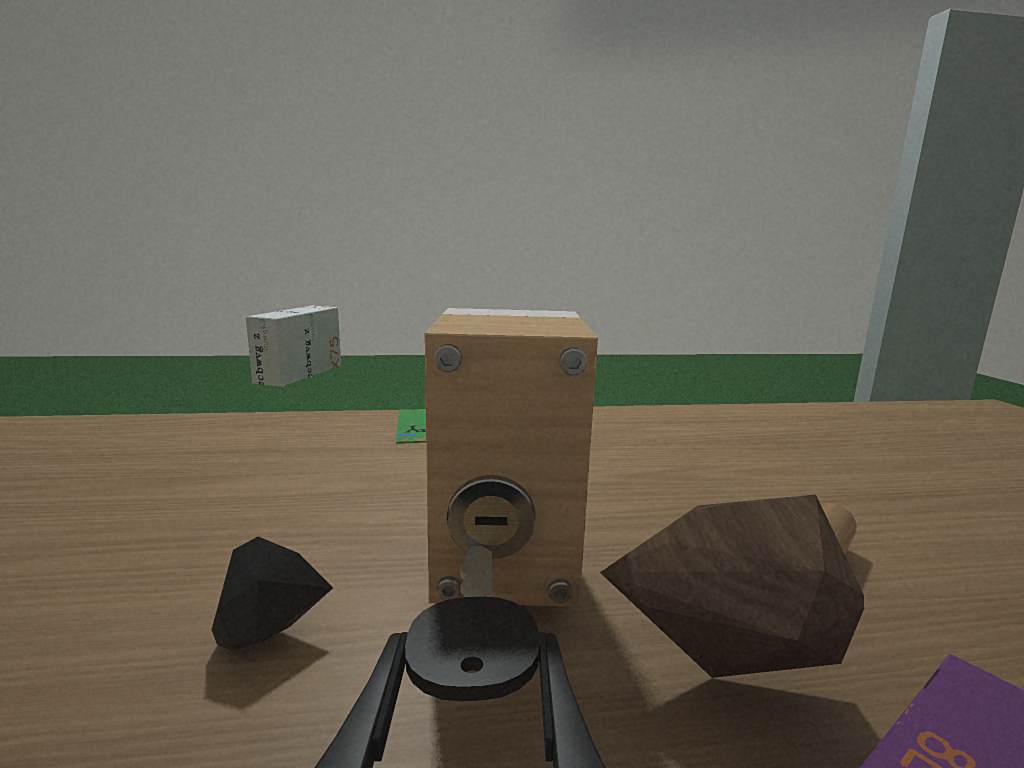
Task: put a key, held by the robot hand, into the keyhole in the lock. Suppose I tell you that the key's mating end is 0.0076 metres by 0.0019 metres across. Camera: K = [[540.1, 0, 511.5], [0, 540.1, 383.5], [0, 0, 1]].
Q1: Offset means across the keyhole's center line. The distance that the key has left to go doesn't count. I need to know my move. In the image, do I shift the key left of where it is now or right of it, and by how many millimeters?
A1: Right of it, 3 mm
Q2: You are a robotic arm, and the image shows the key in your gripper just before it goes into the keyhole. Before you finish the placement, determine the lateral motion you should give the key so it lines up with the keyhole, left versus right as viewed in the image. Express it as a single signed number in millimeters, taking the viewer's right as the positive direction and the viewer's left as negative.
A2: +3 mm
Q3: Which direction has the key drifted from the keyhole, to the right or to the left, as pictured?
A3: It has drifted to the left.
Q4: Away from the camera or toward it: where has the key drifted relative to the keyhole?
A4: Away from it
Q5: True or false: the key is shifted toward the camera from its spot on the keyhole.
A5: False
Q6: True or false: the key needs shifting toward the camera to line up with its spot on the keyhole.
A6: True
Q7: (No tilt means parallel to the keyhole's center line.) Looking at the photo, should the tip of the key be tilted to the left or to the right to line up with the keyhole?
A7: To the right.
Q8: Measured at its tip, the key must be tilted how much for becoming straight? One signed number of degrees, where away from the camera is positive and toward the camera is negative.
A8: -3°
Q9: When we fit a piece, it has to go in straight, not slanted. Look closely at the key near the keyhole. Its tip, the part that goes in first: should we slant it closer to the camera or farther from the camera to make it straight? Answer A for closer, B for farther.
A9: A
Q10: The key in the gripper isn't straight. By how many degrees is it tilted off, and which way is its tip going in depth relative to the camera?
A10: 3°, tip away from the camera
